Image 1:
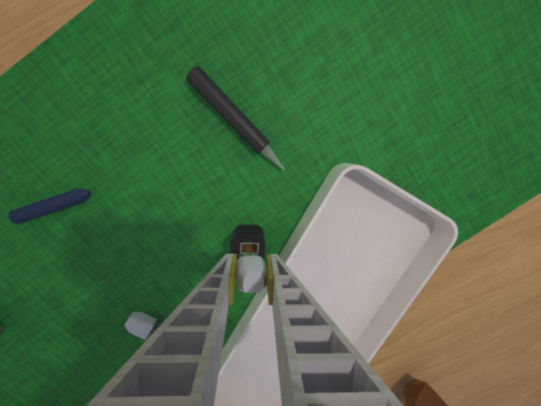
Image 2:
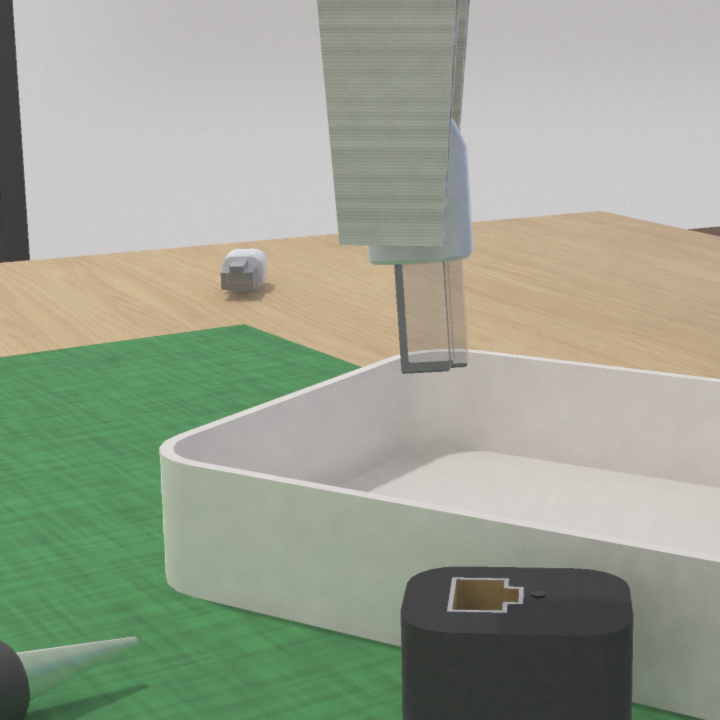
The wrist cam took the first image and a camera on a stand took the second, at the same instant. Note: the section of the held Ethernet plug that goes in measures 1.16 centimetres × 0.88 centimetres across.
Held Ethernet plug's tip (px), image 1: x=248, y=258
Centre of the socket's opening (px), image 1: x=249, y=248
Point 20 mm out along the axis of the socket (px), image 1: x=248, y=259
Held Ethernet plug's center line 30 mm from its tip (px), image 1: x=252, y=278
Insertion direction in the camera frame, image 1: [-0.06, -0.20, 0.98]
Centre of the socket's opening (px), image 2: x=478, y=594
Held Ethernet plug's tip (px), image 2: x=428, y=366
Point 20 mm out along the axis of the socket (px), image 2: x=477, y=460
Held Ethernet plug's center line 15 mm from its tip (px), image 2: x=421, y=259
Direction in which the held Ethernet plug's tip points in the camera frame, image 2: [0.07, 0.99, 0.12]
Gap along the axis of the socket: 3.4 cm
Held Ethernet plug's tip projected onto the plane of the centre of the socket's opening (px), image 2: x=431, y=594
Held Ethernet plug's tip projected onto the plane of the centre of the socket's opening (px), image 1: x=249, y=239
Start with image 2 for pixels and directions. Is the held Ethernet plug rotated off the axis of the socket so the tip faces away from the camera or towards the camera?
Towards
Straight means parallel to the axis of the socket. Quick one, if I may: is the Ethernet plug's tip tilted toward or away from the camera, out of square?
Toward
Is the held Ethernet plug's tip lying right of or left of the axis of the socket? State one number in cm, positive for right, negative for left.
-0.7
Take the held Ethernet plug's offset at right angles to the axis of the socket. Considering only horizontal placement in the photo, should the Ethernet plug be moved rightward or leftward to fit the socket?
It should be moved rightward.
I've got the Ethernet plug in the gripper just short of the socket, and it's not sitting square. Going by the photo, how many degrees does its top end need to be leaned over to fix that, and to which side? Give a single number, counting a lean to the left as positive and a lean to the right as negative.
-3.1°
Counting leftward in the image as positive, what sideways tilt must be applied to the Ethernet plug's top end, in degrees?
-3.1°
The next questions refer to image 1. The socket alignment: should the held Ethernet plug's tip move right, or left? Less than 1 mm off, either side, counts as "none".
none
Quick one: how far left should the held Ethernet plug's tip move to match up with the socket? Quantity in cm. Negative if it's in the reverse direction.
0.0
